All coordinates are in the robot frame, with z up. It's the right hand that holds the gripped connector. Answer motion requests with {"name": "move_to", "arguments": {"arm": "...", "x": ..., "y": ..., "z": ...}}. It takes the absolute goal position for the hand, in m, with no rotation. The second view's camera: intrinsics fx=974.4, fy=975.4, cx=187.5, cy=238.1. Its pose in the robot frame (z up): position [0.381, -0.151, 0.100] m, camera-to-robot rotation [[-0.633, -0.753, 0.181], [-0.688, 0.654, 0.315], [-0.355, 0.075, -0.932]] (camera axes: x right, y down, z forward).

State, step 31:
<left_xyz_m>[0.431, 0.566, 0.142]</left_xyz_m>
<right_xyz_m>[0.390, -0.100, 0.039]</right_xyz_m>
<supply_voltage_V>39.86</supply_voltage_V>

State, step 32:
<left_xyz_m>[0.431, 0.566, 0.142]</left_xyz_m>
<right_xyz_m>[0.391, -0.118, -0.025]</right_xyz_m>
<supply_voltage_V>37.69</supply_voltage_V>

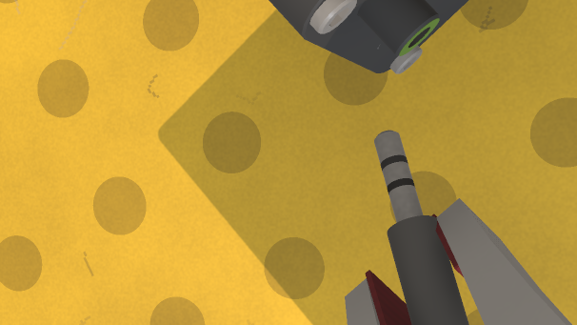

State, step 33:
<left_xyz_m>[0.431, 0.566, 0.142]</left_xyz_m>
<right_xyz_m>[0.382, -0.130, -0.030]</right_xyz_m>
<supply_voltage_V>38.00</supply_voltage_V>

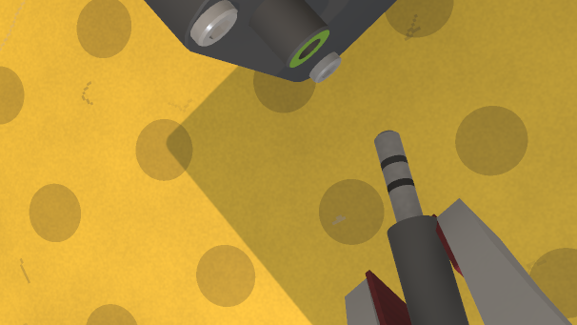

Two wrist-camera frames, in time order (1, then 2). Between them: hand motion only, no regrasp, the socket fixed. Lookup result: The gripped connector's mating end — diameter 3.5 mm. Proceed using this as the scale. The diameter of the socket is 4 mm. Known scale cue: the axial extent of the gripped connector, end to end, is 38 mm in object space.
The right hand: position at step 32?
[0.391, -0.118, -0.025]
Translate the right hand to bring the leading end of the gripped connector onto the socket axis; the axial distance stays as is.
{"name": "move_to", "arguments": {"arm": "right", "x": 0.382, "y": -0.130, "z": -0.030}}
